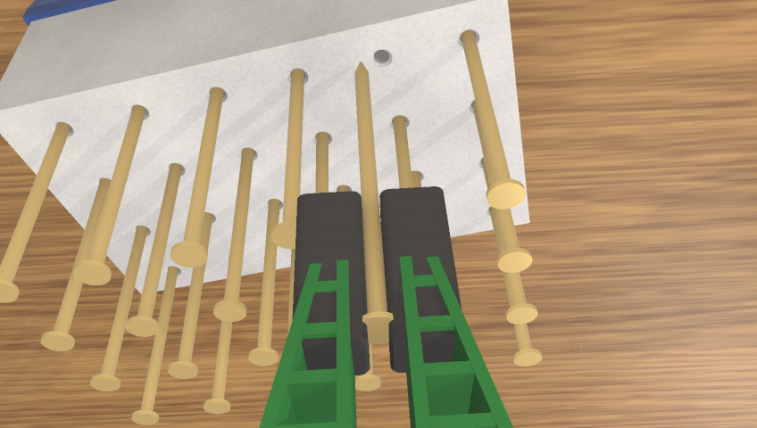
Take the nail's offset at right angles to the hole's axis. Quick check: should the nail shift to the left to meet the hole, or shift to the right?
It should shift to the right.

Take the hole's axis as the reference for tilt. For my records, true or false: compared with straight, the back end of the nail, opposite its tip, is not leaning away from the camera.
True
